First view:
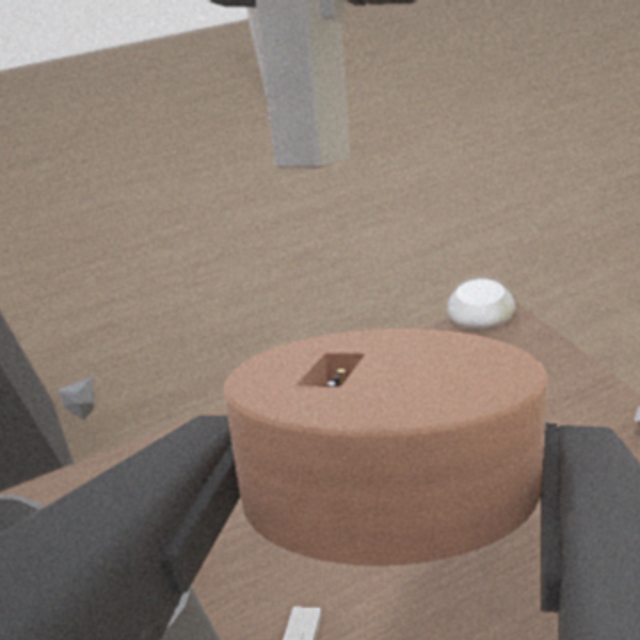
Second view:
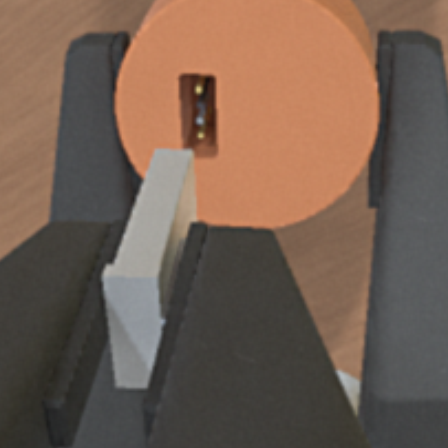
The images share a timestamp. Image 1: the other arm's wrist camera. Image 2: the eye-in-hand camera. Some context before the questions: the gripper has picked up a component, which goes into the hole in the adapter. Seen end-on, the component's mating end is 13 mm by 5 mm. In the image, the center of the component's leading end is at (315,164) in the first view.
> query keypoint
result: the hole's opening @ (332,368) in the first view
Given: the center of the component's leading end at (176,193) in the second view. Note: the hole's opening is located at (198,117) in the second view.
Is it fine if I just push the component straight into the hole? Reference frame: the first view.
Yes. It's lined up and straight, so guide it straight in.
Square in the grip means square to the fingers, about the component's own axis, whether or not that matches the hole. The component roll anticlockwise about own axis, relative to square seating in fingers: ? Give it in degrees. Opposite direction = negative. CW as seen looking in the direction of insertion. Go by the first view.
0.0
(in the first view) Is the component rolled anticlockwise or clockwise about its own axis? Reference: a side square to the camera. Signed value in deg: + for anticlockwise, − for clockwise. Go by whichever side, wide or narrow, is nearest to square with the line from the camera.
-16.5
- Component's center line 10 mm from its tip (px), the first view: (306,59)
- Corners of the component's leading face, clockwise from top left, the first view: (274,168), (310,159), (351,159), (321,168)
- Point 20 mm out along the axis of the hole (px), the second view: (179,179)
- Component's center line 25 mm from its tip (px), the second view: (143,308)
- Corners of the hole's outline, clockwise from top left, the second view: (177,73), (215,73), (218,158), (182,157)
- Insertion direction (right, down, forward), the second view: [0.11, -0.57, 0.81]
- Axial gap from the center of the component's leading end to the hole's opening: 23.6 mm
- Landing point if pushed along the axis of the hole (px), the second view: (199,118)
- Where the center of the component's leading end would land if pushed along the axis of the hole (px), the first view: (333,369)
